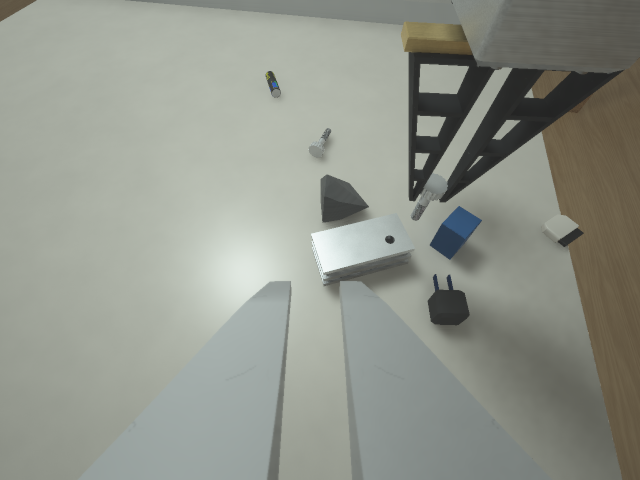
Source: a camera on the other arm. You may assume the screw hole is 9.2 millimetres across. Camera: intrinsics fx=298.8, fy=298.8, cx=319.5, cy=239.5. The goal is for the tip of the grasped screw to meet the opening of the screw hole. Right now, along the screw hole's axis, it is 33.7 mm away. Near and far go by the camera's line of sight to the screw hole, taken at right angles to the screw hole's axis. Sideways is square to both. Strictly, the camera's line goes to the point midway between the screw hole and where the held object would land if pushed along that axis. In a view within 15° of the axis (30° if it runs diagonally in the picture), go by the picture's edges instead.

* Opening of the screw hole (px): (389,239)
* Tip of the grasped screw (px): (414,217)
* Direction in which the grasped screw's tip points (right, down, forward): [-0.04, 0.48, 0.88]
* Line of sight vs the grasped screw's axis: 38 deg
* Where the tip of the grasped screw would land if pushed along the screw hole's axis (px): (405,238)
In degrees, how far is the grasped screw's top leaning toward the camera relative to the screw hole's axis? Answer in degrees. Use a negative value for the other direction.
1
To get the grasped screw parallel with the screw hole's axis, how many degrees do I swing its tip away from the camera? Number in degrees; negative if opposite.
-1
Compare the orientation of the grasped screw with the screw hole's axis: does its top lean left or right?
Right
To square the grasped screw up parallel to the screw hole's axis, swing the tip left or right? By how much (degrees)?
Right, 4 deg
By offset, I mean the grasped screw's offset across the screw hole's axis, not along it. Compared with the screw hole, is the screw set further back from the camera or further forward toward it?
Further back
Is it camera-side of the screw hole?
No.
